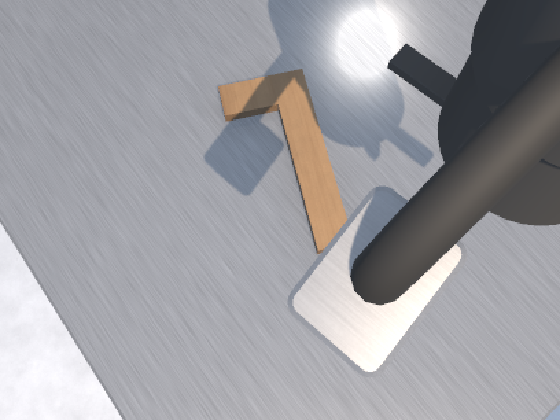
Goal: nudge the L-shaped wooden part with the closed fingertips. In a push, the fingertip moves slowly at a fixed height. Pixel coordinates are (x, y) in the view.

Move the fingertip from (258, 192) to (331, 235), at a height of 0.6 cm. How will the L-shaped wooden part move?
It slides, and turns counterclockwise by about 10° (seen from above).
